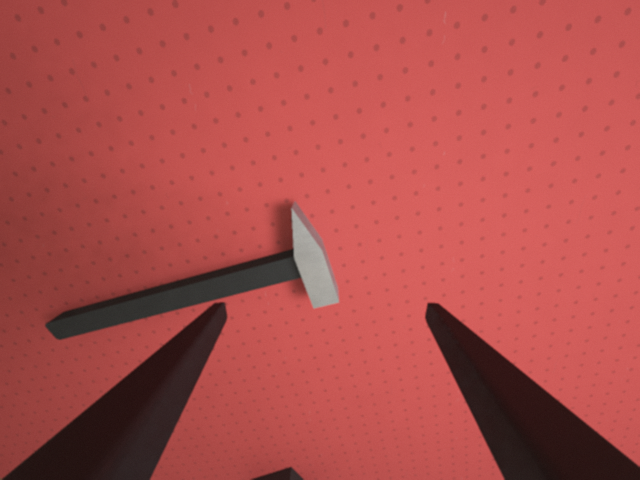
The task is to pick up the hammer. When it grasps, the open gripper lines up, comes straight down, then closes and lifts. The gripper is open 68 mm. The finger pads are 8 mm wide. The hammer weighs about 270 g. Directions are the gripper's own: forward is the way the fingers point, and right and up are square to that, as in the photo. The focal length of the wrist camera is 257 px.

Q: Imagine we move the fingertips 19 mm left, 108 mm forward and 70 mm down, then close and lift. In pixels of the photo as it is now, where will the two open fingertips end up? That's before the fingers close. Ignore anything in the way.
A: (262, 296) and (343, 296)

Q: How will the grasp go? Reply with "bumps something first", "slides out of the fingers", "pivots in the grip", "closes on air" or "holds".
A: holds

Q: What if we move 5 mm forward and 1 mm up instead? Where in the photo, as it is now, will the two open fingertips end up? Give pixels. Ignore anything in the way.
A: (231, 297) and (420, 297)

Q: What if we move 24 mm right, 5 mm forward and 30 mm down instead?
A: (300, 362) and (471, 363)

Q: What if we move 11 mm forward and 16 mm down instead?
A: (241, 325) and (410, 325)

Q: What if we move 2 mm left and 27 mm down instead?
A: (231, 367) and (409, 368)

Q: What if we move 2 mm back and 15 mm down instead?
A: (230, 348) and (421, 349)

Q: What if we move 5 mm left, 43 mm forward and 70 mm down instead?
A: (261, 359) and (374, 360)

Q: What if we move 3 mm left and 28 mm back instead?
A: (173, 384) and (457, 386)

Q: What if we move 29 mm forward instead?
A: (249, 269) and (402, 269)
